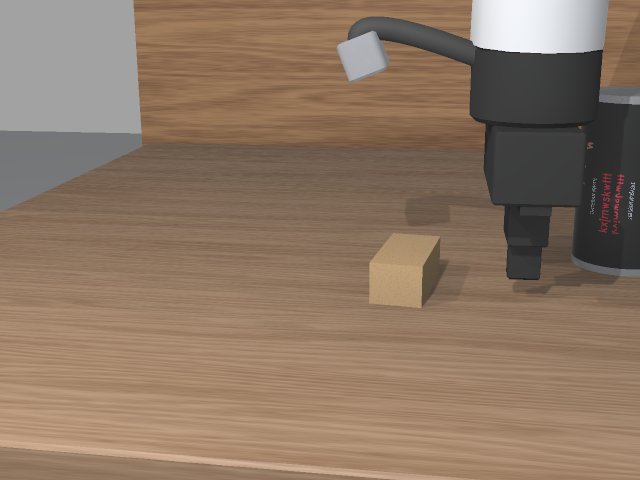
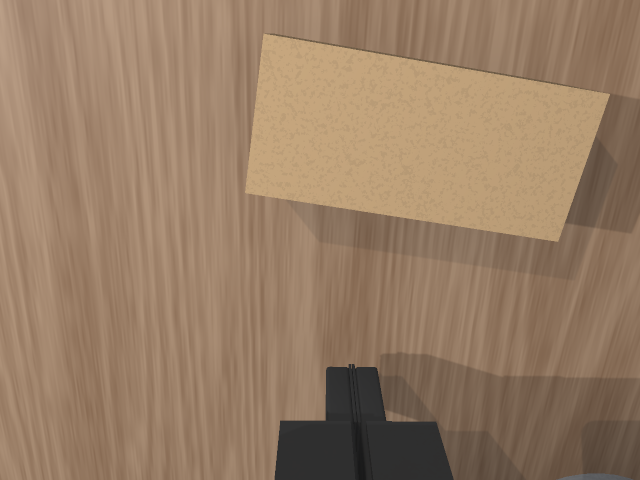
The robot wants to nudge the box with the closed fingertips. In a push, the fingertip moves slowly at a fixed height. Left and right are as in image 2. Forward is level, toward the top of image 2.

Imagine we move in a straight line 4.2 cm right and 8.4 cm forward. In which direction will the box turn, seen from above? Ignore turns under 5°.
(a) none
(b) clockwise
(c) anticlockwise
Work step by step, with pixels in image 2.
The push goes from [350, 393] to [543, 87].
In image 2, it goes mostly up.
The center of mass is at [411, 134].
The push's line passes right of the center of mass.
Pushing up, right of the center of mass, turns it counterclockwise.
Answer: c

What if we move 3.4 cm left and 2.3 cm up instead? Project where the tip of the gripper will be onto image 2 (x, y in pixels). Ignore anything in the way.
[214, 454]
